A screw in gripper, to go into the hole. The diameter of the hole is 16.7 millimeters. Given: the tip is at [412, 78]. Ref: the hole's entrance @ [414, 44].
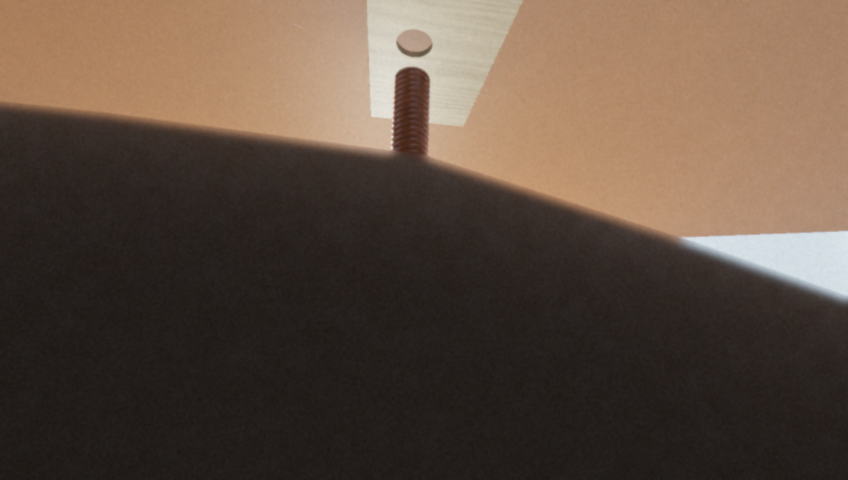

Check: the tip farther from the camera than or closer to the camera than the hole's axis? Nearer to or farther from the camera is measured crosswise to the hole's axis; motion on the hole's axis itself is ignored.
closer

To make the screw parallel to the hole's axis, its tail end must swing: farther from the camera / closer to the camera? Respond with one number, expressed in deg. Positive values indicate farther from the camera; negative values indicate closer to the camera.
1

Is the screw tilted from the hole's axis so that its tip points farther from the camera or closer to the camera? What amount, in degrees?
1 degree farther

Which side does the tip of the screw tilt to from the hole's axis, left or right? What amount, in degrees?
1 degree left

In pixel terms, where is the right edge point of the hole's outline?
[432, 45]

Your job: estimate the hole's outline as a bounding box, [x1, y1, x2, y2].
[396, 29, 432, 57]

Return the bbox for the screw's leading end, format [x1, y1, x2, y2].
[395, 66, 428, 89]

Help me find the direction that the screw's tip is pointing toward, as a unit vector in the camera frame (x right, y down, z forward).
[0.03, -0.98, 0.22]

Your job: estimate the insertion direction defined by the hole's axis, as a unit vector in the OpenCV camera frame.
[0.04, -0.98, 0.20]

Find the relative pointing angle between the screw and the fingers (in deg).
62

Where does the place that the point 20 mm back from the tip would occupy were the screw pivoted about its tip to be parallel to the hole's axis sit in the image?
[410, 119]

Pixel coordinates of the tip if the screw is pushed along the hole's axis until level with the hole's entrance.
[414, 40]

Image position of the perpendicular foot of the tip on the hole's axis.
[412, 81]
